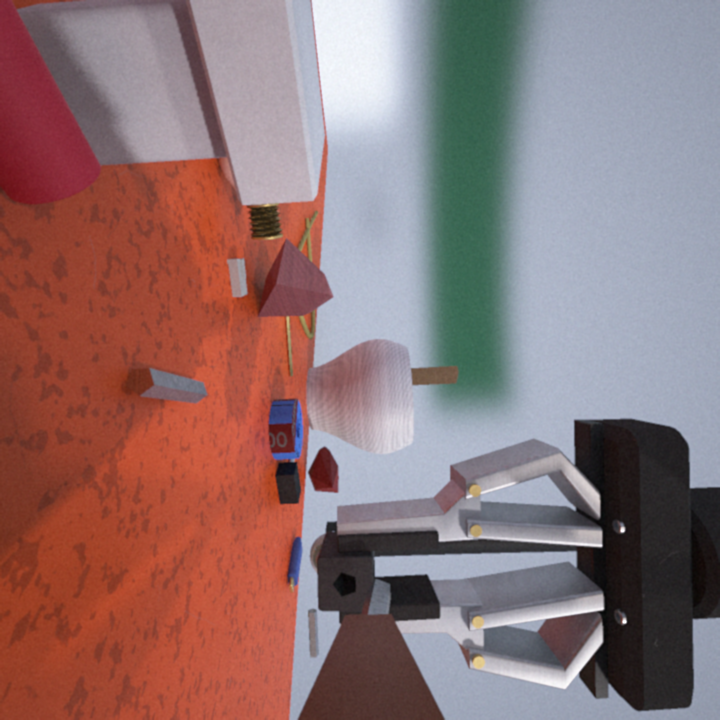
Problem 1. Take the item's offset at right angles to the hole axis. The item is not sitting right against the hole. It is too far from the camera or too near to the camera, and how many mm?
Too near to the camera, by 5 mm.
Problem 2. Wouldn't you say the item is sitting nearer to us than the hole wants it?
Yes
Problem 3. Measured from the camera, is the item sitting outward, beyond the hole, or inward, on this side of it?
Inward
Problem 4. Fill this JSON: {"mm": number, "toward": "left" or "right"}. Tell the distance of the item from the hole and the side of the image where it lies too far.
{"mm": 12, "toward": "right"}
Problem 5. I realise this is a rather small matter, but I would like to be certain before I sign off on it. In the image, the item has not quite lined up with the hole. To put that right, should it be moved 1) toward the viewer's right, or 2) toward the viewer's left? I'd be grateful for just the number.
2
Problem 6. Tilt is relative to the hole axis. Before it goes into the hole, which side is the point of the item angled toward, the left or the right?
It's angled toward the right.
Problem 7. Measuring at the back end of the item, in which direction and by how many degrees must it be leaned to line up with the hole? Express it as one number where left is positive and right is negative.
-6°
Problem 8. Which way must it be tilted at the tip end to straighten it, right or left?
left
